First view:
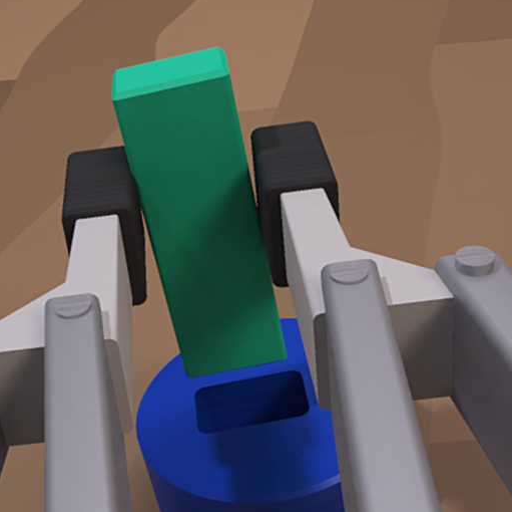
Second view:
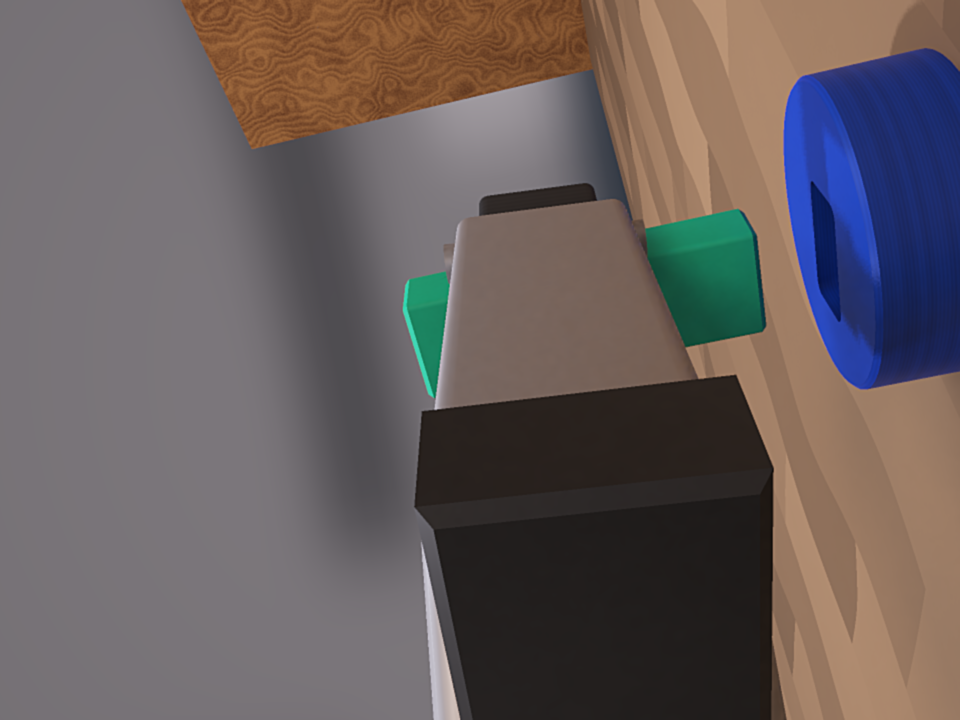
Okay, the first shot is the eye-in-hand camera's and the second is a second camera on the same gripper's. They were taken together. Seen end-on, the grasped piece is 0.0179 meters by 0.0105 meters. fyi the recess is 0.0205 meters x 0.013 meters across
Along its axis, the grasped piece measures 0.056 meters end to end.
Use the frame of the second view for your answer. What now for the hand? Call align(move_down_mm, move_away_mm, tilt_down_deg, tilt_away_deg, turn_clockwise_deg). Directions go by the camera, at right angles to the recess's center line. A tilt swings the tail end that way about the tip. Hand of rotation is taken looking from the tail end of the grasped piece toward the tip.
align(-0.4, -0.8, 0, 0, 0)
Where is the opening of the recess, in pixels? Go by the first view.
(250, 401)
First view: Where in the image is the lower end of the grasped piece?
(234, 353)
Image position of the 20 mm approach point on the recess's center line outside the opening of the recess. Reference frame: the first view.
(229, 314)
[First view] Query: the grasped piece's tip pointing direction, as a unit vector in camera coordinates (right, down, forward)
[0.24, 0.83, 0.51]
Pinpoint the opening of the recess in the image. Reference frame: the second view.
(825, 251)
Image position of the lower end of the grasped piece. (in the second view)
(755, 269)
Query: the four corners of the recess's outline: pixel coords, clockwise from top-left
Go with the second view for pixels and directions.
(809, 176), (833, 209), (841, 327), (818, 289)
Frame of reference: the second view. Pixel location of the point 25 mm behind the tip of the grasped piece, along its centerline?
(600, 301)
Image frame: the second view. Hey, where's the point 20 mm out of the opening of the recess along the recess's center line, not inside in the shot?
(699, 278)
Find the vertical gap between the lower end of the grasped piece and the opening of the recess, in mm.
11.0
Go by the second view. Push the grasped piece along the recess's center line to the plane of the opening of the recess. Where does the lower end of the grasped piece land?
(824, 254)
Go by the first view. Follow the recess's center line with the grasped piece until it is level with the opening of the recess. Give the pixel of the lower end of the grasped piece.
(245, 400)
